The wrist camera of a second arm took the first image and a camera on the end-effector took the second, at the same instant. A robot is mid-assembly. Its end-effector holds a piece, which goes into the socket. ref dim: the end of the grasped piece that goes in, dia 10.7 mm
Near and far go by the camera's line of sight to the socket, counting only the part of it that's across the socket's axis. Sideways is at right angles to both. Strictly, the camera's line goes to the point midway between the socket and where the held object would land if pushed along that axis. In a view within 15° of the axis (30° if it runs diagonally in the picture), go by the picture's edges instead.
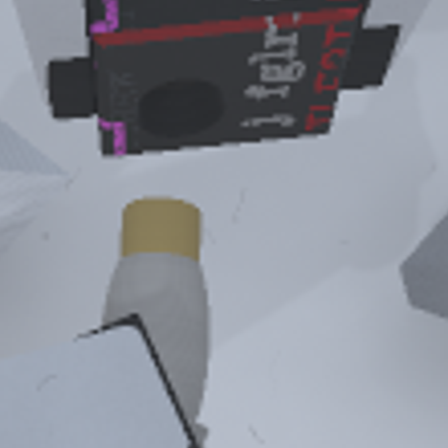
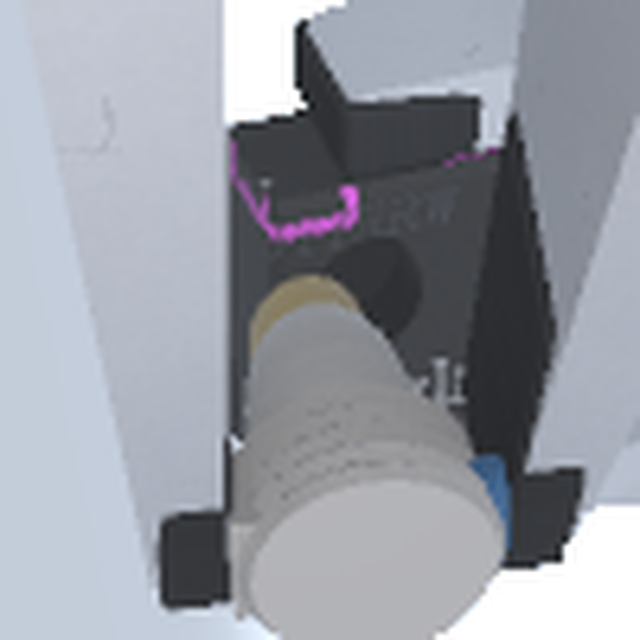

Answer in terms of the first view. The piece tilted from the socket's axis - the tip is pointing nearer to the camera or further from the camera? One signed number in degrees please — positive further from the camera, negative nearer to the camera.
-10
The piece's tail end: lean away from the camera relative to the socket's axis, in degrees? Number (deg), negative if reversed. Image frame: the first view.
10
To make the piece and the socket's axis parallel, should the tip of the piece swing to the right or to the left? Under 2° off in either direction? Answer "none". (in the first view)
Left
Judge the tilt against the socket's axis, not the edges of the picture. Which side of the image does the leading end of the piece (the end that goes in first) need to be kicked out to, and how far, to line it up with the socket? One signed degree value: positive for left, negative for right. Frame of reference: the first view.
11°
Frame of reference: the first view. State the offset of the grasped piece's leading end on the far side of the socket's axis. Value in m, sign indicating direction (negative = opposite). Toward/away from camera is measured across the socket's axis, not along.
0.0089
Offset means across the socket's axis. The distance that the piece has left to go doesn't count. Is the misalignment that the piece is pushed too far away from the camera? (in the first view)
Yes
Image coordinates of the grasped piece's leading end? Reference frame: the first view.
(162, 211)
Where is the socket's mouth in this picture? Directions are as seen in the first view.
(180, 109)
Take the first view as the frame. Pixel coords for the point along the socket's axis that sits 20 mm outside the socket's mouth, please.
(200, 246)
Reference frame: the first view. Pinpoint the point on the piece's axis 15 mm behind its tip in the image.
(156, 320)
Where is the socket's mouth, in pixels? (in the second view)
(366, 298)
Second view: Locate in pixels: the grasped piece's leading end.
(305, 335)
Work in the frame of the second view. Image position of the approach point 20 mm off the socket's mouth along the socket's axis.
(437, 413)
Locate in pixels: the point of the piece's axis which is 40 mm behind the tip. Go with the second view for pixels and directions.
(366, 544)
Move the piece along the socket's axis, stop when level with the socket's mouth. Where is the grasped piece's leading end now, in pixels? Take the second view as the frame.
(276, 284)
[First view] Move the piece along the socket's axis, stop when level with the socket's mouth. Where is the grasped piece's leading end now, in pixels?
(154, 154)
